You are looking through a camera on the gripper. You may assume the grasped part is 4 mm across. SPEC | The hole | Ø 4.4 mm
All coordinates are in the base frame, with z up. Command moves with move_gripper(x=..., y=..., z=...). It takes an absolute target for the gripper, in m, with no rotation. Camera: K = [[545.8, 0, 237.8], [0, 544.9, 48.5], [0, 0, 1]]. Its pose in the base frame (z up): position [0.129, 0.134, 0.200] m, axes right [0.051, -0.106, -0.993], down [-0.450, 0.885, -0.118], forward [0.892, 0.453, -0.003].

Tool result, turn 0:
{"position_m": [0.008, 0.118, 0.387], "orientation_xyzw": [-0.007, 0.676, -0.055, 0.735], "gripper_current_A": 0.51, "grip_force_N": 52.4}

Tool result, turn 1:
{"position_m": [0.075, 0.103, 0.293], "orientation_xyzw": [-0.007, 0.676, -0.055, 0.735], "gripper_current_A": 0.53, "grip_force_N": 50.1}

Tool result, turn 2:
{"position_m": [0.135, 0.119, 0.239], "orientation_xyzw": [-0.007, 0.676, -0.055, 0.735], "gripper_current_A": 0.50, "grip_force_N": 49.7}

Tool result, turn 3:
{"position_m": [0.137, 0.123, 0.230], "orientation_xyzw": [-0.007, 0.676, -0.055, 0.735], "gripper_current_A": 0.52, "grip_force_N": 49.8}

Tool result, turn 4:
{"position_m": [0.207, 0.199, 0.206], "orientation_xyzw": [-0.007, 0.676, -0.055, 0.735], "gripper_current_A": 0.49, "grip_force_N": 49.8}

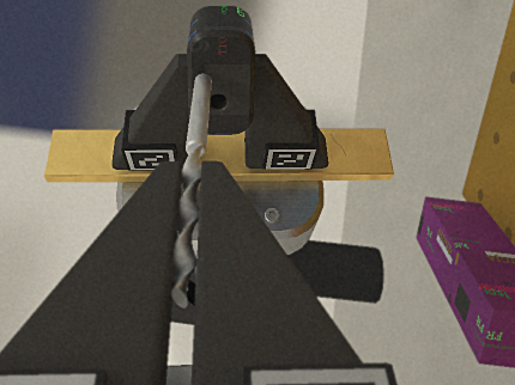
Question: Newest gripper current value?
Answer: 0.49 A
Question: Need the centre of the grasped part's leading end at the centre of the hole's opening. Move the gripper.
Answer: move_gripper(x=0.210, y=0.207, z=0.202)
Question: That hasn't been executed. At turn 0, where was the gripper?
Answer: [0.008, 0.118, 0.387]
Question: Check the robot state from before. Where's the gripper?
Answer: [0.207, 0.199, 0.206]
